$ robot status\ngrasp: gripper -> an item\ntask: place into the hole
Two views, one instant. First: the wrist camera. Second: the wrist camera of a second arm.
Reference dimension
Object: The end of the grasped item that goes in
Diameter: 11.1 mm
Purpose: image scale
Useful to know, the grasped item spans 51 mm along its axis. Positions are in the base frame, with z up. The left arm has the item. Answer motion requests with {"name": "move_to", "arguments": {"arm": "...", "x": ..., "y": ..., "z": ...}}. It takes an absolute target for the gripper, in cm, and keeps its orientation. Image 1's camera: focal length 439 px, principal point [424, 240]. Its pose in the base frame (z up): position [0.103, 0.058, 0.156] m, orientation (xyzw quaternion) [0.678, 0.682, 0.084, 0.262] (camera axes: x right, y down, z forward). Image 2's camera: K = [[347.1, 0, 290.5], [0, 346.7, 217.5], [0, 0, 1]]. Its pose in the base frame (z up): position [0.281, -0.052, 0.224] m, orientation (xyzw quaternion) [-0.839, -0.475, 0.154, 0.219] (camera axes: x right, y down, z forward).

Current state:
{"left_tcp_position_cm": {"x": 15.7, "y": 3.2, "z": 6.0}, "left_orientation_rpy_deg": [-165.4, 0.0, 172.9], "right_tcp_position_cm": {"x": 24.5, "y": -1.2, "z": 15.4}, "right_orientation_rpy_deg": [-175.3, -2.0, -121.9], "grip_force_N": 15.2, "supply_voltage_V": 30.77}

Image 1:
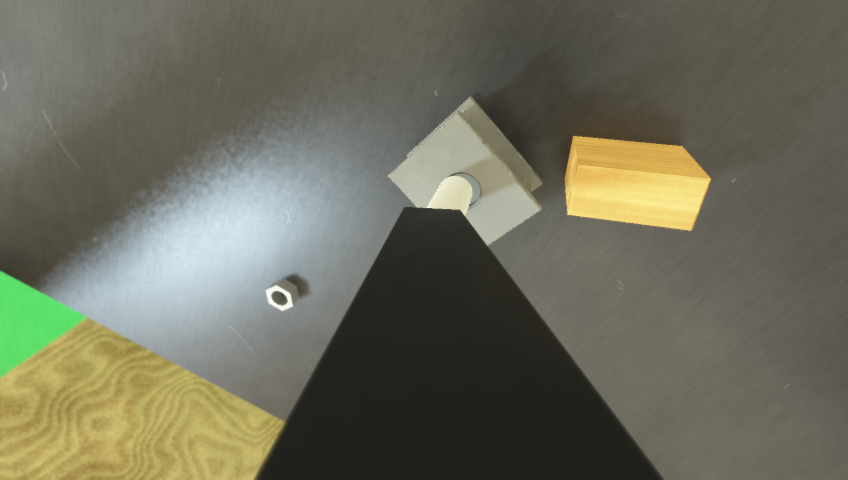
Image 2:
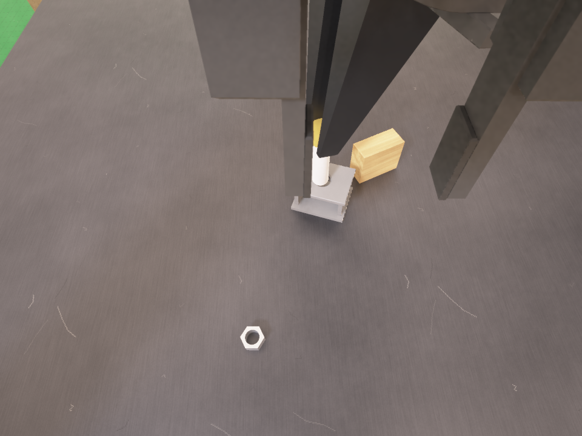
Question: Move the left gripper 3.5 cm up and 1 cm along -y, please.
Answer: {"name": "move_to", "arguments": {"arm": "left", "x": 15.7, "y": 2.2, "z": 9.5}}
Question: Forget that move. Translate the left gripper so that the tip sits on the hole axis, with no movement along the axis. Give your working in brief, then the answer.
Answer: Now at {"x": 15.7, "y": 3.2, "z": 6.0}
Move by {"x": 0.0, "y": 0.2, "z": 0.0}
x: 15.7 + 0.0 = 15.7
y: 3.2 + 0.2 = 3.4
z: 6.0 + 0.0 = 6.0
So: {"name": "move_to", "arguments": {"arm": "left", "x": 15.7, "y": 3.4, "z": 6.0}}
